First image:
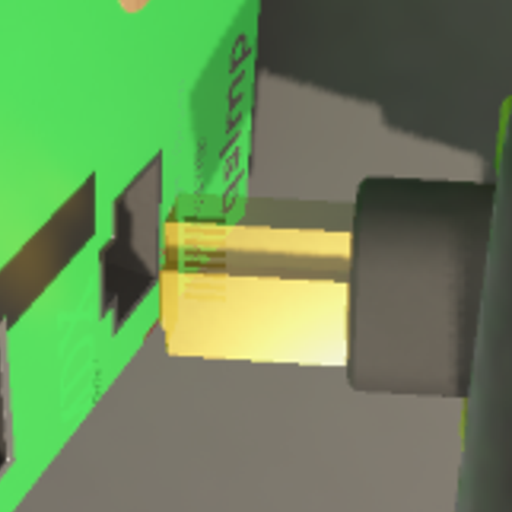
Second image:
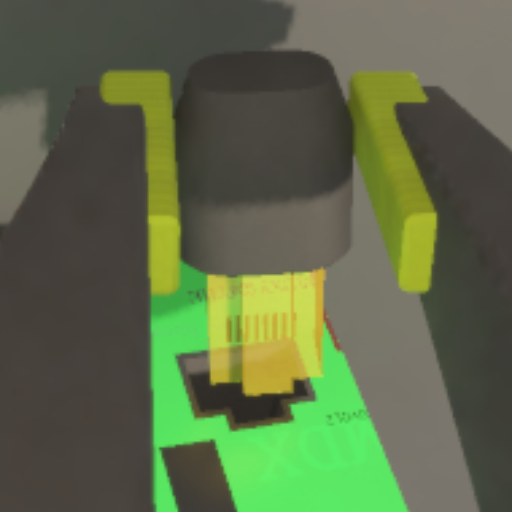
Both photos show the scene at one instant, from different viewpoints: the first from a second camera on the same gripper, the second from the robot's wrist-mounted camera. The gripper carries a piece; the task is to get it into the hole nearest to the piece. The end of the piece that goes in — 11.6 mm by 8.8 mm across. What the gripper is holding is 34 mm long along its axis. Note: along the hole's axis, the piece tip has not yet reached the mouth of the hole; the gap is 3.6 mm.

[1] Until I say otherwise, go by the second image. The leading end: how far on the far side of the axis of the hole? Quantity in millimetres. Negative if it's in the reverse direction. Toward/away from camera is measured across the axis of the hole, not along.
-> -0.3
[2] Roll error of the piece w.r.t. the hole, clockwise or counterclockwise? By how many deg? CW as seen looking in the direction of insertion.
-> 13.0° clockwise
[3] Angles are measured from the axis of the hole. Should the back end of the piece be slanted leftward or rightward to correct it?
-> It should be slanted rightward.
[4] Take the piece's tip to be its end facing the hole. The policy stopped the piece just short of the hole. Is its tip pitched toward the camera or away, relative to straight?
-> Its tip is pitched toward the camera.
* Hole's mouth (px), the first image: (136, 243)
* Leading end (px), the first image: (171, 273)
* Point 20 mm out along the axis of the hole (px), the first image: (363, 313)
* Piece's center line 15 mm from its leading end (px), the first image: (354, 284)
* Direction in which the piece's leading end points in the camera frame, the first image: [-1.00, -0.06, 0.04]
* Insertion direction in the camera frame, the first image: [-0.93, -0.28, 0.22]
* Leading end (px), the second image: (263, 362)
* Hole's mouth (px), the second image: (245, 377)
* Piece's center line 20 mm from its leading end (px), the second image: (262, 202)
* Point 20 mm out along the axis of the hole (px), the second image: (275, 255)
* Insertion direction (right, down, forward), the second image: [-0.08, 0.76, 0.65]
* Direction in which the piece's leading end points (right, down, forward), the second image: [0.06, 0.90, 0.44]
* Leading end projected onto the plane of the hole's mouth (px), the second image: (258, 382)
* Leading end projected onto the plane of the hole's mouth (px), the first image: (131, 260)
